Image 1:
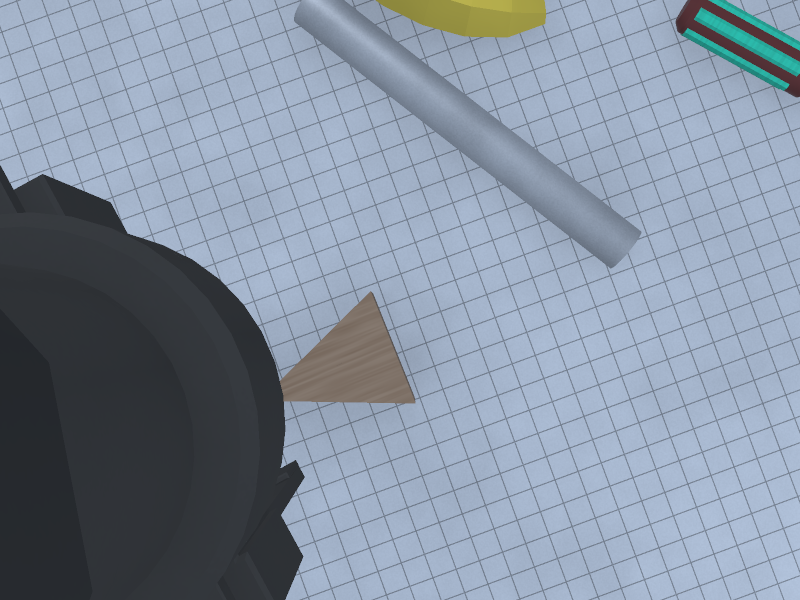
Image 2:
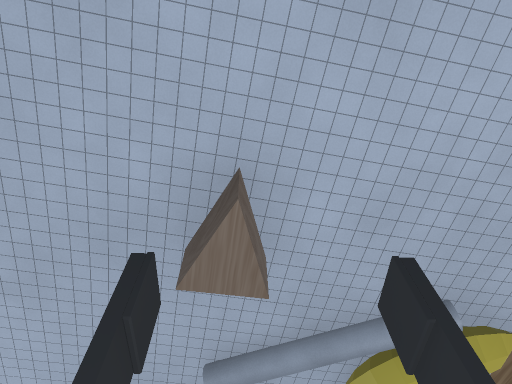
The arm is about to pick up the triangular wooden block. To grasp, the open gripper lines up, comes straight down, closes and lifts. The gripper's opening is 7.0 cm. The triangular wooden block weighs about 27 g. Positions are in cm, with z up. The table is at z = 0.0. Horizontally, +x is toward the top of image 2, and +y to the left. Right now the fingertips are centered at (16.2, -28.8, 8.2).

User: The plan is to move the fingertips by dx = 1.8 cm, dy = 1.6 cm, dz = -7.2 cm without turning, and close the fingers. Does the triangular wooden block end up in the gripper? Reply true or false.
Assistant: false

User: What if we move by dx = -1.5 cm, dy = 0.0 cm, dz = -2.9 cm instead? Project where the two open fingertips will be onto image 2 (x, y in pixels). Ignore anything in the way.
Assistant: (179, 255) and (352, 258)

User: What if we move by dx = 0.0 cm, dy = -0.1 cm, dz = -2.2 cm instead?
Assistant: (174, 235) and (366, 238)

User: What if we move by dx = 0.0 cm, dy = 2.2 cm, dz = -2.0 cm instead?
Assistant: (108, 239) and (304, 243)

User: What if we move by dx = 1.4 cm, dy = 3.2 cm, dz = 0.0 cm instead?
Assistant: (38, 242) and (283, 247)

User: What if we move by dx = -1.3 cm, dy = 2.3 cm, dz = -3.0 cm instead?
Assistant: (120, 251) and (295, 254)
